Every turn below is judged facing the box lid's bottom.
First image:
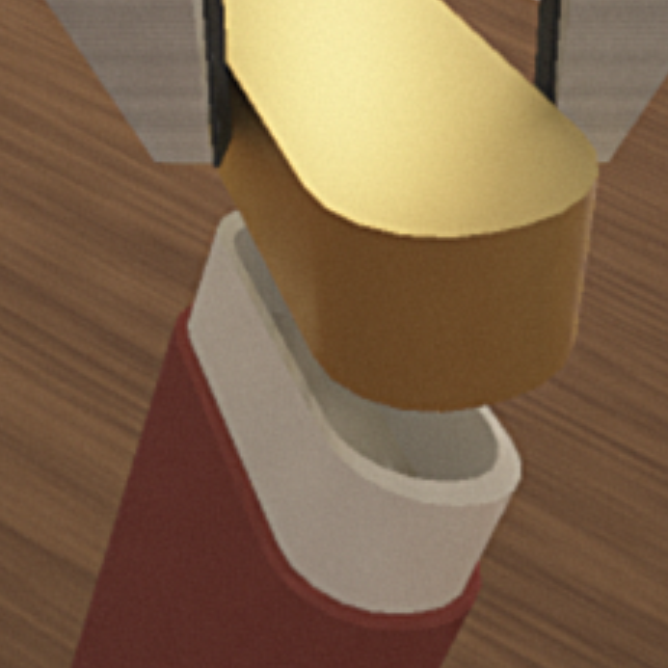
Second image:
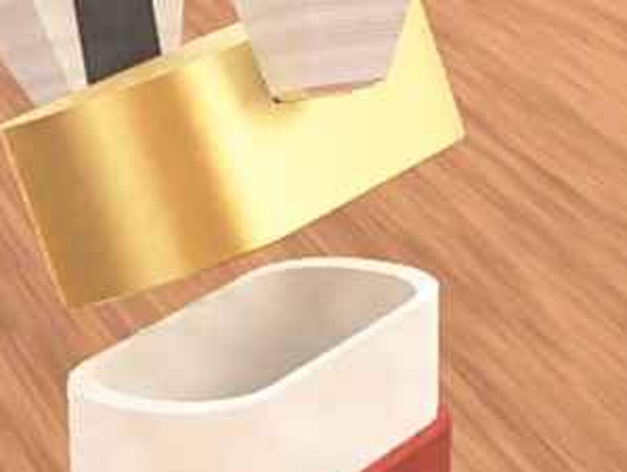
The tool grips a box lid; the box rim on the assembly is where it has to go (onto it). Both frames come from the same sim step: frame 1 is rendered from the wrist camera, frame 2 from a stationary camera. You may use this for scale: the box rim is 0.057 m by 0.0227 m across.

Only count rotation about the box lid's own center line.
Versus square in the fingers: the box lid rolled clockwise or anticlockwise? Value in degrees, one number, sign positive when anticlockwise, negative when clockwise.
-21
